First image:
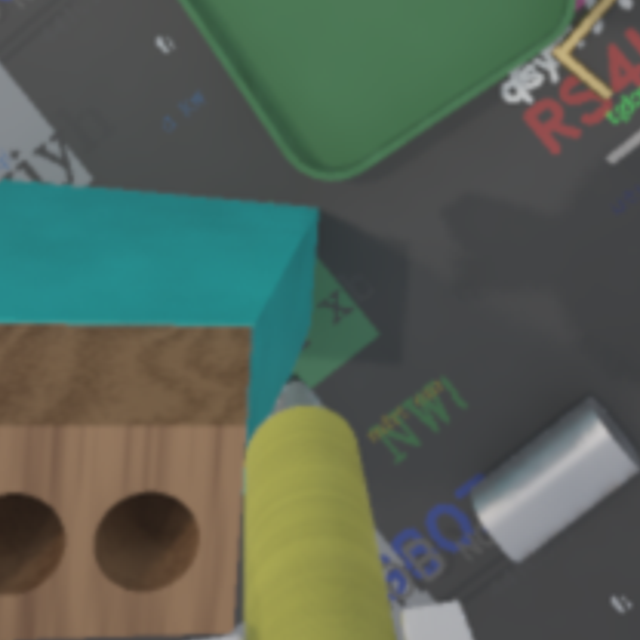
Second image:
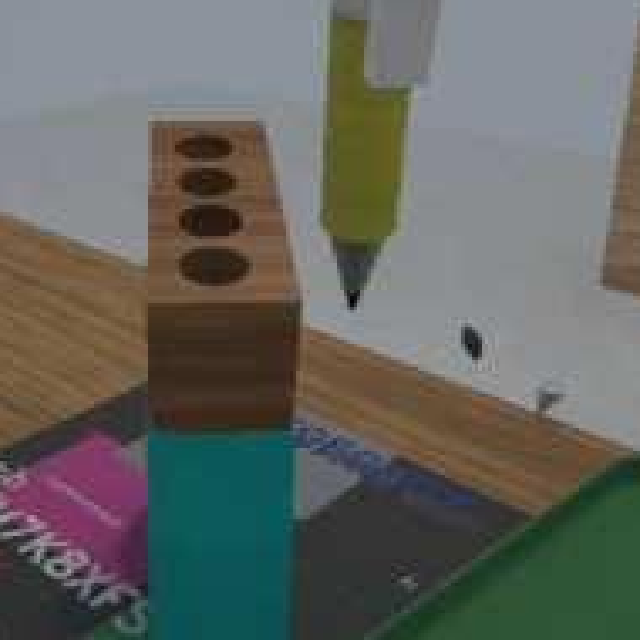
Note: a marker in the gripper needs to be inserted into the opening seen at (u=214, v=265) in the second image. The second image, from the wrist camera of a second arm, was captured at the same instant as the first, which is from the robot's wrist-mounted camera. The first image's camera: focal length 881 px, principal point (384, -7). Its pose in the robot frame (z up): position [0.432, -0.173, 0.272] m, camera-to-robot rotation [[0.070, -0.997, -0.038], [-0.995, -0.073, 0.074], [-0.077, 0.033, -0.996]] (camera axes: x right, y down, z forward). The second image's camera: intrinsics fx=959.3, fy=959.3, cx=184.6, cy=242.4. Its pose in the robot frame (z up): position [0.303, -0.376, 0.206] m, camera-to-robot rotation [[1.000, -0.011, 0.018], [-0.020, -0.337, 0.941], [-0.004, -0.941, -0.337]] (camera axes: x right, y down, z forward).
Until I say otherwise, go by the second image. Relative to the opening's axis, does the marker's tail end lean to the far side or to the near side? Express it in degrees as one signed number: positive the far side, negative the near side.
-2
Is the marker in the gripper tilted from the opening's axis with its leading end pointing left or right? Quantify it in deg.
2 degrees right
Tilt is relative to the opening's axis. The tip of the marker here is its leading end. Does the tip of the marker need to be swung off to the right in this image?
No.
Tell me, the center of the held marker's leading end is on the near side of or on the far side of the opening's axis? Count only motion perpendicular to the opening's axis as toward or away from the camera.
near side
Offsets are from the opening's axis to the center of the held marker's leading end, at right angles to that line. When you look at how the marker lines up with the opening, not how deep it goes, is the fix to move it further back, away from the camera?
Yes
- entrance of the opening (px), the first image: (147, 541)
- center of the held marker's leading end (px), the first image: (294, 377)
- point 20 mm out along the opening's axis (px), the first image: (131, 618)
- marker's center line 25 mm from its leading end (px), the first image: (301, 455)
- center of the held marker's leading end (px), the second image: (352, 307)
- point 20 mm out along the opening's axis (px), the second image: (215, 204)
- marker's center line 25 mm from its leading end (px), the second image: (358, 226)
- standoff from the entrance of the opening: 3.6 mm
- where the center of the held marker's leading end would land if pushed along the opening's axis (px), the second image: (350, 319)
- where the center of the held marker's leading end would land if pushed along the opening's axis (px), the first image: (293, 369)
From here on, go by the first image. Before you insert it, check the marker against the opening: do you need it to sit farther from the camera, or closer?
Farther
